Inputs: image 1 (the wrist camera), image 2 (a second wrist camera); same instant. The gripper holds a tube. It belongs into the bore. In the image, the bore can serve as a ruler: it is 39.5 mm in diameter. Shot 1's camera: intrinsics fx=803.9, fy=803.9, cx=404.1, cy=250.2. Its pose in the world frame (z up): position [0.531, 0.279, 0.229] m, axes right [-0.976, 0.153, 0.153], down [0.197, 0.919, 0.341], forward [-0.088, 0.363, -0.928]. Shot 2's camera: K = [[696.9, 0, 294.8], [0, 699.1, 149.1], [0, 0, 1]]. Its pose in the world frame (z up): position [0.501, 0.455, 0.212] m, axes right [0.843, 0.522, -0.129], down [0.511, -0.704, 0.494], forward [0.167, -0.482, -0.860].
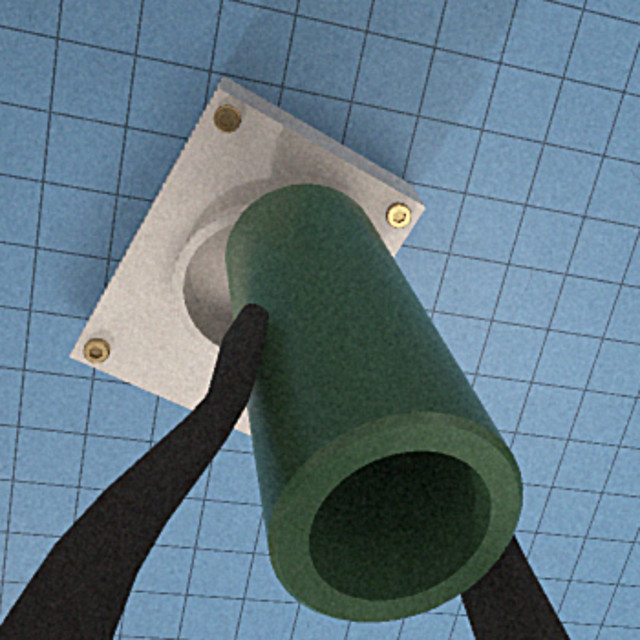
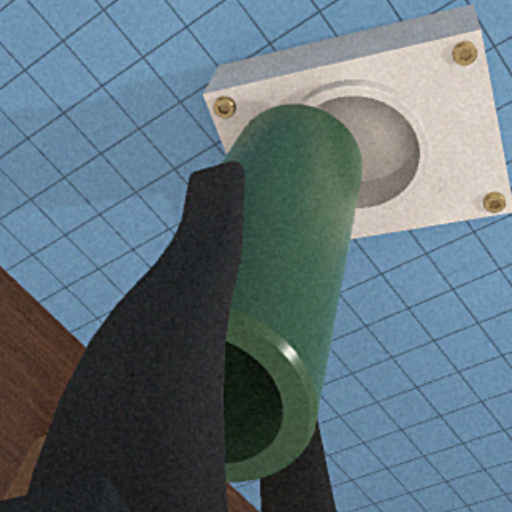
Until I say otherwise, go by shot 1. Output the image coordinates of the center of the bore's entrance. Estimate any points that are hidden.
[259, 290]

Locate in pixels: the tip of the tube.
[303, 256]

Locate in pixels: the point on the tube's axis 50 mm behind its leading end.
[339, 356]

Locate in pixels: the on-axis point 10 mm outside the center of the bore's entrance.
[258, 305]

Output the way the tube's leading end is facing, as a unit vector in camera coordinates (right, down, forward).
[-0.26, -0.40, 0.88]

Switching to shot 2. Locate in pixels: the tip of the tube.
[297, 166]

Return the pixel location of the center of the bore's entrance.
[354, 154]

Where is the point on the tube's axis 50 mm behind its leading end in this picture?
[262, 251]

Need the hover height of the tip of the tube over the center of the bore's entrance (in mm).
7 mm

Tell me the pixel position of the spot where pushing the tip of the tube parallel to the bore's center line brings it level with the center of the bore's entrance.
[300, 154]

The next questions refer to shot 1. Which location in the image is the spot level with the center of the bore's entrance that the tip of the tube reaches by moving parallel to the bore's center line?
[302, 247]

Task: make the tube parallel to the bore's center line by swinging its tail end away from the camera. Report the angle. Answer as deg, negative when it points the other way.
-4

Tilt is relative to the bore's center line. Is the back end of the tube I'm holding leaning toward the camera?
No.

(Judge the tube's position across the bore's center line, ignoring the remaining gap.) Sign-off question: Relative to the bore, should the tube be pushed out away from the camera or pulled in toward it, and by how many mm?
Out away from the camera, 12 mm

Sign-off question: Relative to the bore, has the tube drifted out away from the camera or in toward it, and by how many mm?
In toward the camera, 12 mm

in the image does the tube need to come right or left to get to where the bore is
left

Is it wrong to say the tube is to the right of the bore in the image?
No

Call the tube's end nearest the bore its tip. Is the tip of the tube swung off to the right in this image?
No.
